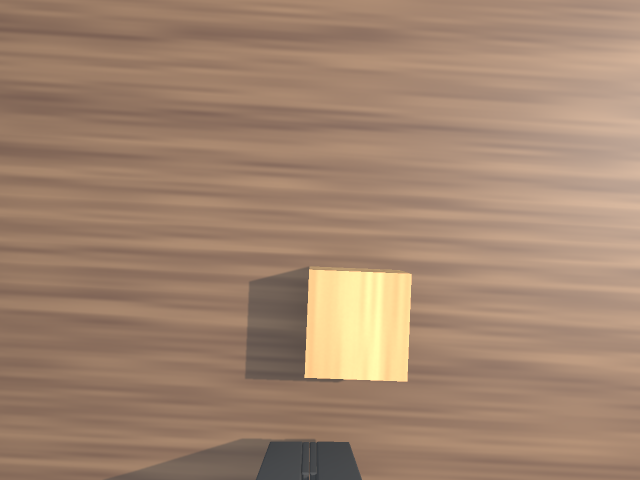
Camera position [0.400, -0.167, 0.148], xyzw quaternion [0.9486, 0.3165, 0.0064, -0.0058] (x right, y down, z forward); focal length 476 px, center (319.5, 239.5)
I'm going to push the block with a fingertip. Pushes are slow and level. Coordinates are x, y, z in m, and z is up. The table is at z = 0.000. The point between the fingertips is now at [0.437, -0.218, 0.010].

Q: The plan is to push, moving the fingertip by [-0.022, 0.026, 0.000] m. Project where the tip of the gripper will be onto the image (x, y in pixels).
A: [303, 342]

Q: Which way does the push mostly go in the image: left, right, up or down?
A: up

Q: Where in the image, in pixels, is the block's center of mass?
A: [355, 320]

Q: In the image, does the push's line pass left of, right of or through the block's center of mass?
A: Left of it

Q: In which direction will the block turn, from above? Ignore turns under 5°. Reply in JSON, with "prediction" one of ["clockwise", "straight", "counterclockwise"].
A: {"prediction": "clockwise"}
